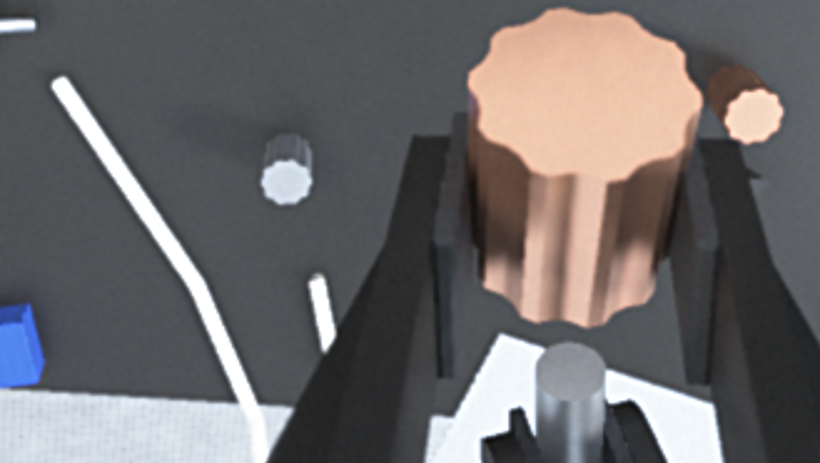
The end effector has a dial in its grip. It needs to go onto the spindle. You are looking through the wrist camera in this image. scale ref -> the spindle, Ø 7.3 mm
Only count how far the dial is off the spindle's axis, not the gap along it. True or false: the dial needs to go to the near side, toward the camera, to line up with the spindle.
False

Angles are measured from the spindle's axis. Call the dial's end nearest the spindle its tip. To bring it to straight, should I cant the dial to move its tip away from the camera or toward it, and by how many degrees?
Tip toward the camera, 9°

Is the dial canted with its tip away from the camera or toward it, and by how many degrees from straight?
Tip away from the camera, 9°

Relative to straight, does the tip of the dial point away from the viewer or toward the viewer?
away

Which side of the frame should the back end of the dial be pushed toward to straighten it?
Left
